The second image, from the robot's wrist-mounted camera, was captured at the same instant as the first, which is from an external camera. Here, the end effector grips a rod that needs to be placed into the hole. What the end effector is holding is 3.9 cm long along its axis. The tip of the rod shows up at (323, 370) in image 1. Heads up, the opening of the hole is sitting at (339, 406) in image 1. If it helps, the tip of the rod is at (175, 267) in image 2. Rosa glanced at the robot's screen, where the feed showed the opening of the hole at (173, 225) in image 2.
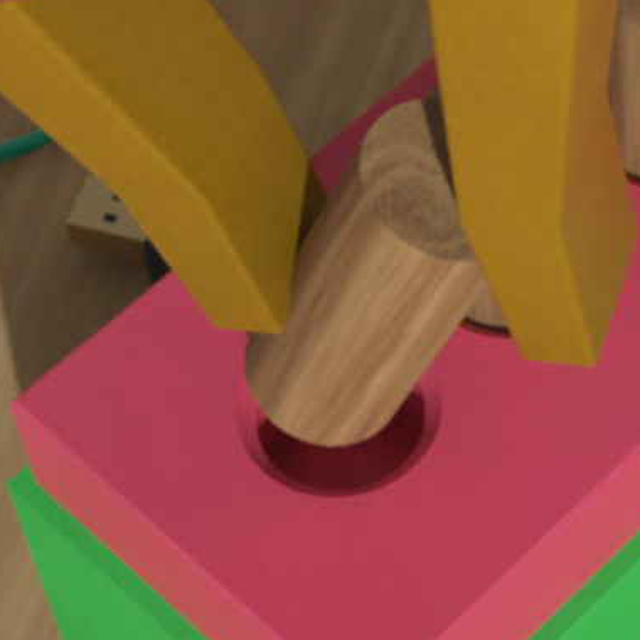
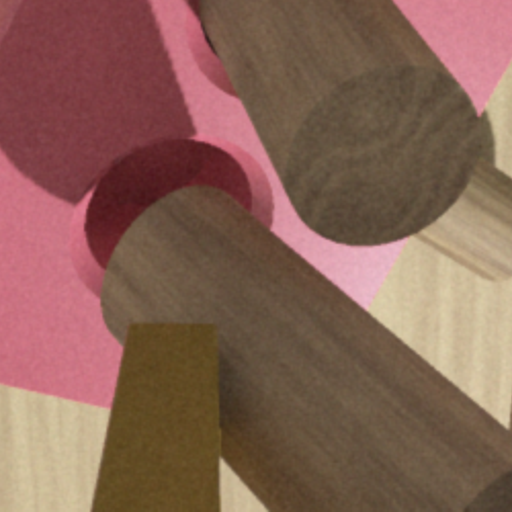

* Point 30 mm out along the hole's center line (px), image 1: (314, 238)
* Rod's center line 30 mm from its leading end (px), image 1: (417, 227)
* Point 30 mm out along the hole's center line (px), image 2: (260, 478)
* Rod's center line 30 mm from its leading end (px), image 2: (399, 485)
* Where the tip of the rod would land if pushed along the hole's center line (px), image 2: (161, 225)
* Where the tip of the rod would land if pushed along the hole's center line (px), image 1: (328, 401)

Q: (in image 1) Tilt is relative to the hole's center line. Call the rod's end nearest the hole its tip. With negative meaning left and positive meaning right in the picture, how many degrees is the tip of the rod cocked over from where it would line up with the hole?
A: -20.1°

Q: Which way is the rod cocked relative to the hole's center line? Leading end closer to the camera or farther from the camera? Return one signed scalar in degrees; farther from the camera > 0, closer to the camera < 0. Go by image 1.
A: 8.2

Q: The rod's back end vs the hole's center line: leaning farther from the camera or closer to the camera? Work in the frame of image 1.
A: Closer

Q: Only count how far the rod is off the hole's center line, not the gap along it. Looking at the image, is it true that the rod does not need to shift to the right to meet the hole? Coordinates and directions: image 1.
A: No

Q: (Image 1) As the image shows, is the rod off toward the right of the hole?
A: No

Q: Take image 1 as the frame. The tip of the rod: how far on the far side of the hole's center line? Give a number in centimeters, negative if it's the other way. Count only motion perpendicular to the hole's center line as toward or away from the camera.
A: 0.08

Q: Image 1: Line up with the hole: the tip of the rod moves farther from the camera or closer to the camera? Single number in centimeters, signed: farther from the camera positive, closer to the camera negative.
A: -0.08
